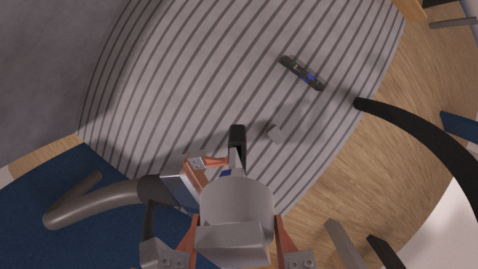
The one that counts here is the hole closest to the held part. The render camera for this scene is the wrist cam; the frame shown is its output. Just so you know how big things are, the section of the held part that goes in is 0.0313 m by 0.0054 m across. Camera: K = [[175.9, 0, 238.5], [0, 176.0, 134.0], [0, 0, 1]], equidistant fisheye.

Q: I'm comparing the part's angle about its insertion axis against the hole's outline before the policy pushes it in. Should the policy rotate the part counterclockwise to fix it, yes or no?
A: No.
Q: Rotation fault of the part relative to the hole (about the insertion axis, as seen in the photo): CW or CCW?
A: CCW
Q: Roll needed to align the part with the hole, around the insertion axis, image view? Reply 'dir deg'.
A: cw 14
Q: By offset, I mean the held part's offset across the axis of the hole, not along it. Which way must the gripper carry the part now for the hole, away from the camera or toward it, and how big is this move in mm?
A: Away from the camera, 6 mm.
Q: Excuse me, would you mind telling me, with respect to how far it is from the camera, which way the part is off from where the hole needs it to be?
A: Too near the camera
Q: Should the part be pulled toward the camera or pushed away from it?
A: pushed
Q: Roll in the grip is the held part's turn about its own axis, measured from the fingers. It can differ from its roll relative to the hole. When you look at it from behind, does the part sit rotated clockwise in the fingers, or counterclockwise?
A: counterclockwise
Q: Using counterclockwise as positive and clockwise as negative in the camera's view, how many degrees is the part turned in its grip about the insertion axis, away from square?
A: +14°
